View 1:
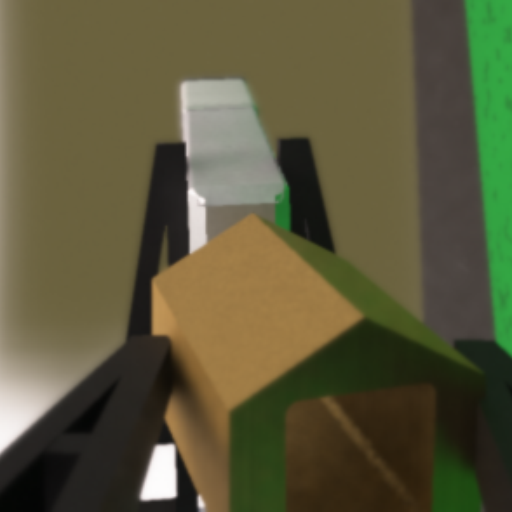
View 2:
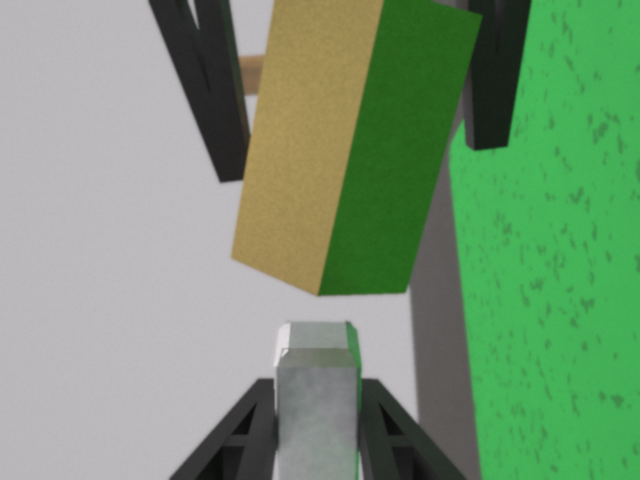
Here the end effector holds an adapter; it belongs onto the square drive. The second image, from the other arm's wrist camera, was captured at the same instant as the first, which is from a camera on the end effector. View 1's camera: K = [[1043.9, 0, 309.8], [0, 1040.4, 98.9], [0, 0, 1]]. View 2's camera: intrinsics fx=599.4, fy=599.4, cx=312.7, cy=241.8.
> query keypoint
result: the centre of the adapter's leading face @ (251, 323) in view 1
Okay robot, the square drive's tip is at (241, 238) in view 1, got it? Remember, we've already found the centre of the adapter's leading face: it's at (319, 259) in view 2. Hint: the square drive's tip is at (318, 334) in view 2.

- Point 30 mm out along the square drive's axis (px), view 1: (259, 328)
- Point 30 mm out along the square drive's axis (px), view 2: (318, 136)
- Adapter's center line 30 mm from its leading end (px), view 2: (370, 29)
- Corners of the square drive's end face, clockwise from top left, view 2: (285, 319), (350, 319), (354, 351), (281, 351)
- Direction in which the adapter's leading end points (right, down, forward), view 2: [-0.20, 0.93, 0.31]
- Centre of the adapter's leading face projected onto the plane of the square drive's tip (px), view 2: (319, 352)
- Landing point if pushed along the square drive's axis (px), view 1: (243, 282)
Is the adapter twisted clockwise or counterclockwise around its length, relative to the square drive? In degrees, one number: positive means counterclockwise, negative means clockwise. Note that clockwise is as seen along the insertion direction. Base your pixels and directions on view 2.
-2
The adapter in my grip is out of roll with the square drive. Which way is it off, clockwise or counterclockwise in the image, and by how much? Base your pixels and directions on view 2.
Clockwise, by 2°.
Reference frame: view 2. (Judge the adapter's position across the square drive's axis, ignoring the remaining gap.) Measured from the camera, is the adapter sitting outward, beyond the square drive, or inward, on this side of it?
Inward
